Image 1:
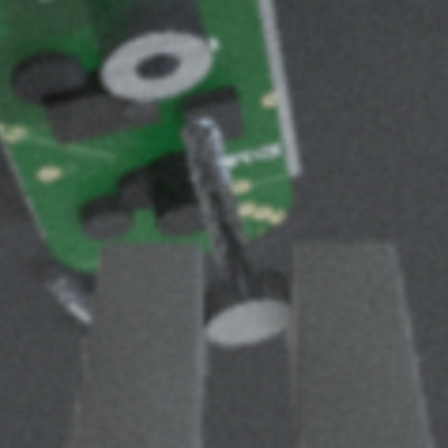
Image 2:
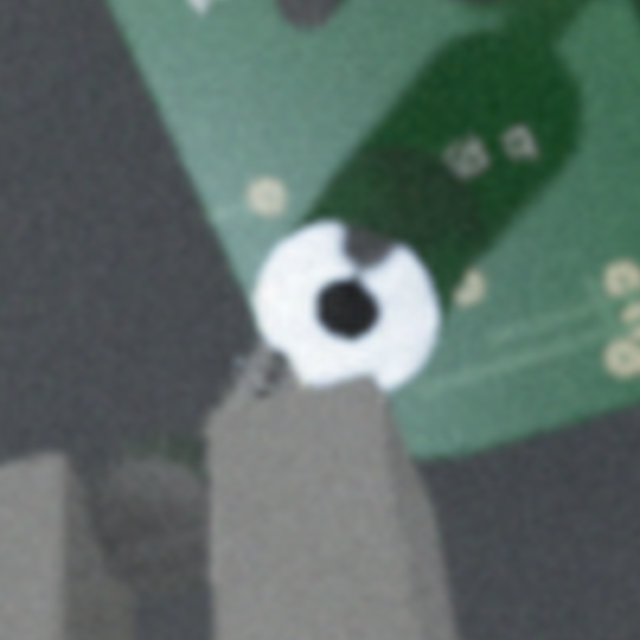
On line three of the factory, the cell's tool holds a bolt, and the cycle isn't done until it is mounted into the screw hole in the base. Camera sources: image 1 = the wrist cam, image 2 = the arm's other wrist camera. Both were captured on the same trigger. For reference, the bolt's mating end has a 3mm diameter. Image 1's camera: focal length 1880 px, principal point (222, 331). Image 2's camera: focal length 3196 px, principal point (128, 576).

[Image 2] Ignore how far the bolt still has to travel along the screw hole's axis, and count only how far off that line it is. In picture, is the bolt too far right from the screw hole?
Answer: No
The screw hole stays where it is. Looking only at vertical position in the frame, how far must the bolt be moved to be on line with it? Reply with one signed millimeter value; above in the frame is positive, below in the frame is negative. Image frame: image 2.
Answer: +1 mm
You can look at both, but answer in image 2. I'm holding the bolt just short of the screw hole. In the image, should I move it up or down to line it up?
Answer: up
